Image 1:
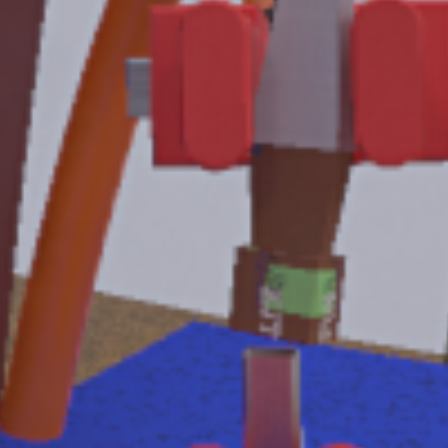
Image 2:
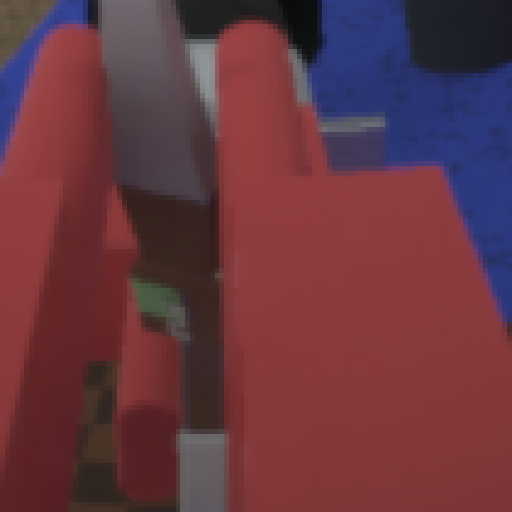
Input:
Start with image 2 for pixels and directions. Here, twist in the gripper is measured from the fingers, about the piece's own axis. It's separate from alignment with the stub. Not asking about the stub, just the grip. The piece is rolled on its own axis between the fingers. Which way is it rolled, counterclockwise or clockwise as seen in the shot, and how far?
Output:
Clockwise, 29.3°
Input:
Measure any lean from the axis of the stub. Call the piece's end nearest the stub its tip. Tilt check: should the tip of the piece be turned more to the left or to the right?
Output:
left
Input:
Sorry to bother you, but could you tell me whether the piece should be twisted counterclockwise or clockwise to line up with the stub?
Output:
Counterclockwise
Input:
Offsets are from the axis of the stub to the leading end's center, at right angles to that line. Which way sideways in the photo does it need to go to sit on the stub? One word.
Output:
right
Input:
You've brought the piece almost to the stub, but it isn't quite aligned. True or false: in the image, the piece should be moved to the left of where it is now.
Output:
False
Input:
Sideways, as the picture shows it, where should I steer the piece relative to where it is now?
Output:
Further right
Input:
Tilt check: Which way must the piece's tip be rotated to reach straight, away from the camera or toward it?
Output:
The tip must be rotated 3.3° toward the camera.
